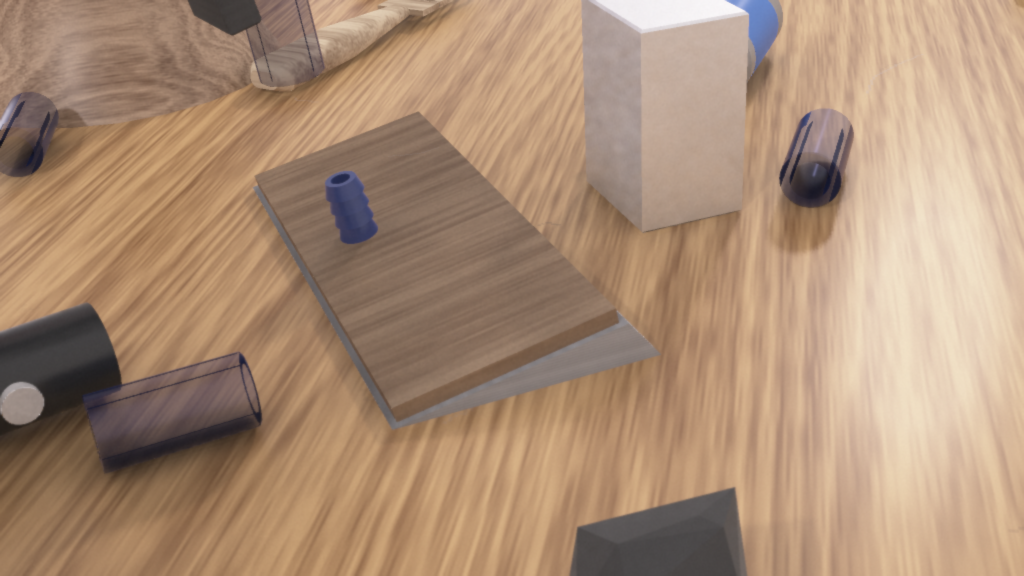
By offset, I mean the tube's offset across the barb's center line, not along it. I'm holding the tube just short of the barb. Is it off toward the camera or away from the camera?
It's off away from the camera.

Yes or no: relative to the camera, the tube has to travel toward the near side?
Yes

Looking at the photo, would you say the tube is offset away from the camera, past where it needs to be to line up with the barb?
Yes

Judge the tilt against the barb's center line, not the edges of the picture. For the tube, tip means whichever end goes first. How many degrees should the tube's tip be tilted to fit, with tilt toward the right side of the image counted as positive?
4.3°

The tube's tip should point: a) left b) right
b

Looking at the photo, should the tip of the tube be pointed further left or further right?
It should be pointed further right.

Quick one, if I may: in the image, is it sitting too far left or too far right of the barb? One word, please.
left

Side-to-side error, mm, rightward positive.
-2.2 mm

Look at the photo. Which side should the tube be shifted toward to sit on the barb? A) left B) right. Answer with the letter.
B

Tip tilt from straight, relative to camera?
1.5° toward the camera.
